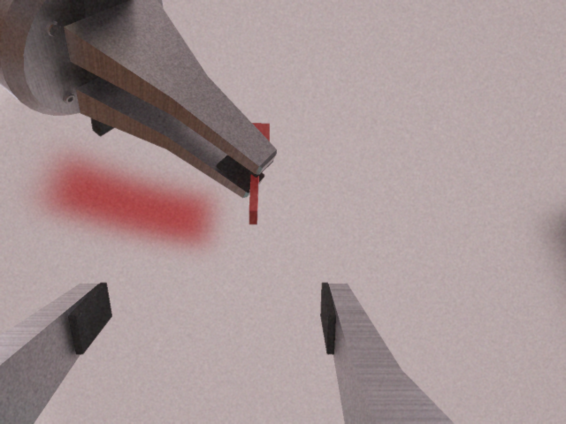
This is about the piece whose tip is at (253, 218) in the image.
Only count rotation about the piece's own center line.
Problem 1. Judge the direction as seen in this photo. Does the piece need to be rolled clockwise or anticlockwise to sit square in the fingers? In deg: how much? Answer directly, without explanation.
16° clockwise
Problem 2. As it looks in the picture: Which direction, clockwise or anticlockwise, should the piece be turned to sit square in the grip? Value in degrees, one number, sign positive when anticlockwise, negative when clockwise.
-16
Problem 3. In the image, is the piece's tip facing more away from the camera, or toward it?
toward
